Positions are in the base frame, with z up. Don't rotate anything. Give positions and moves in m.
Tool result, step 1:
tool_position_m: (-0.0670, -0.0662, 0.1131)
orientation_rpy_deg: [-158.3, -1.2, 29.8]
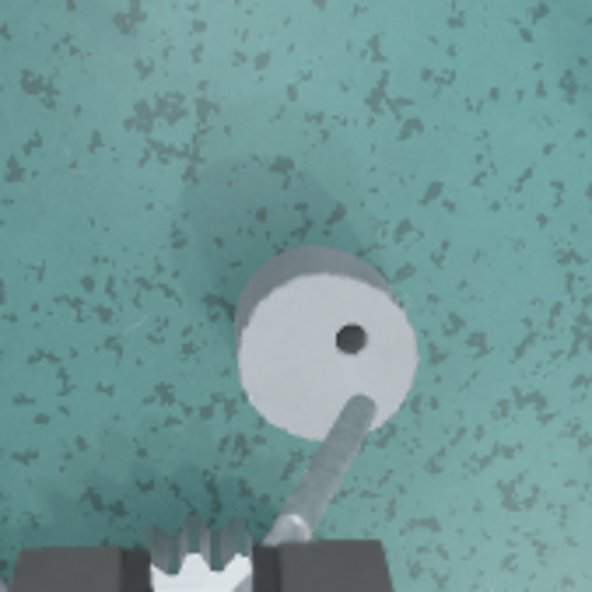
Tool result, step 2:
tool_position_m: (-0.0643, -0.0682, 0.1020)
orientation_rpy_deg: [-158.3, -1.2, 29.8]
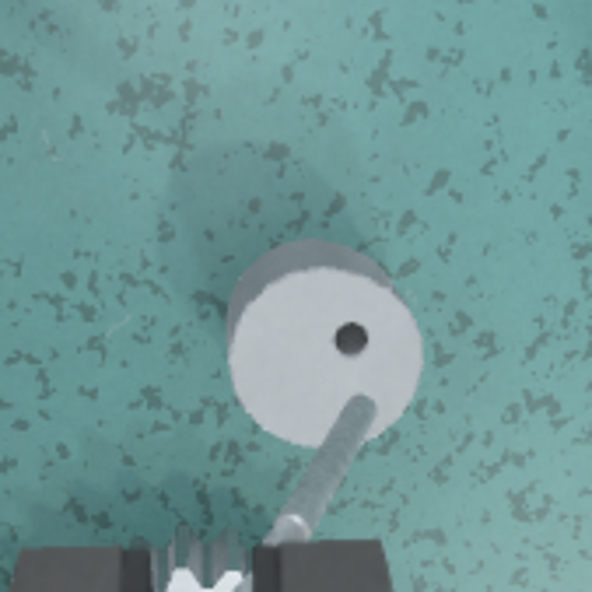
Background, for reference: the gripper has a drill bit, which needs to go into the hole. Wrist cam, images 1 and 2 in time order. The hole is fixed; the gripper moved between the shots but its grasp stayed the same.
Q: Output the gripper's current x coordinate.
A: -0.0643
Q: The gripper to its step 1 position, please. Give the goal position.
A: (-0.0670, -0.0662, 0.1131)
